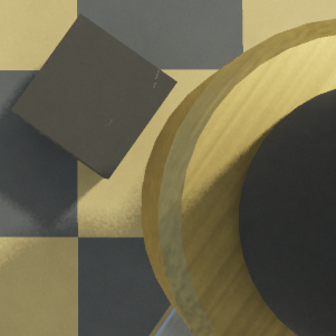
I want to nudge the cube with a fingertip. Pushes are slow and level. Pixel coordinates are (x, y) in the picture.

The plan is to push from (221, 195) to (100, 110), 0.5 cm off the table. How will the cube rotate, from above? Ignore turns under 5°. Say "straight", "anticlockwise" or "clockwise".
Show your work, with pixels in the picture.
In the picture, it goes mostly left.
The center of mass is at (92, 101). Projected to the push's height, it's at (91, 105).
The push's line passes through the center of mass.
Pushing left, through the center of mass, slides it with almost no turn.
Answer: straight
